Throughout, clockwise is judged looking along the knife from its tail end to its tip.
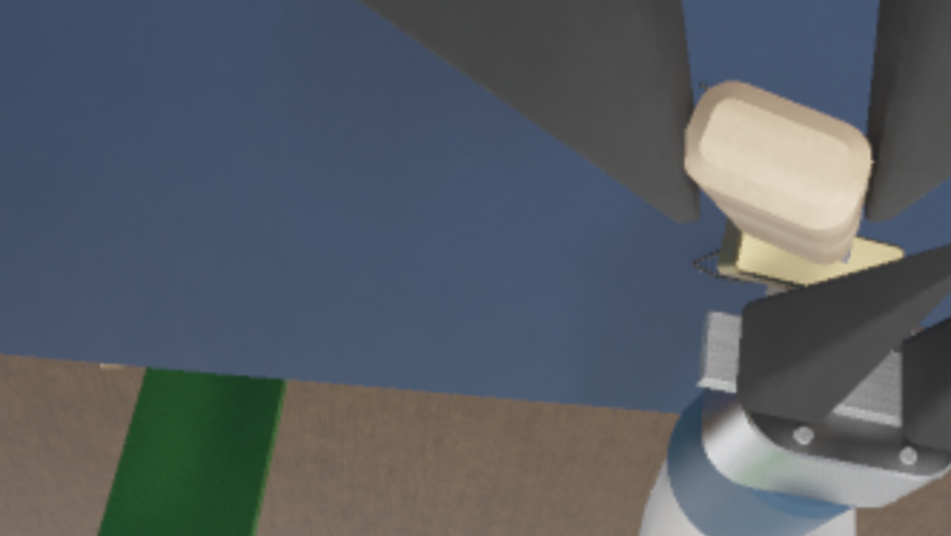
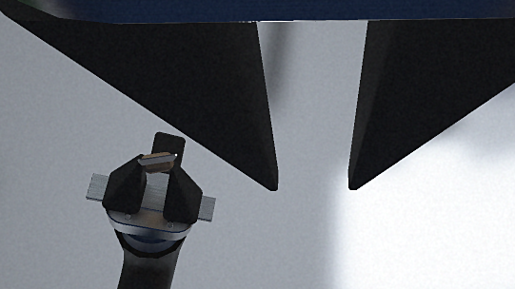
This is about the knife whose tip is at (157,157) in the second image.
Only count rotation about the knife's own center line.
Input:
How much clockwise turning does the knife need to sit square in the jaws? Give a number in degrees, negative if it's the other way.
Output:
-23
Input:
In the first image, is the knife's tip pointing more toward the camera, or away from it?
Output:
away
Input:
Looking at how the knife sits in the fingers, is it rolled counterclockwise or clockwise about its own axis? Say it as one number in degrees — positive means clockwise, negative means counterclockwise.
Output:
23
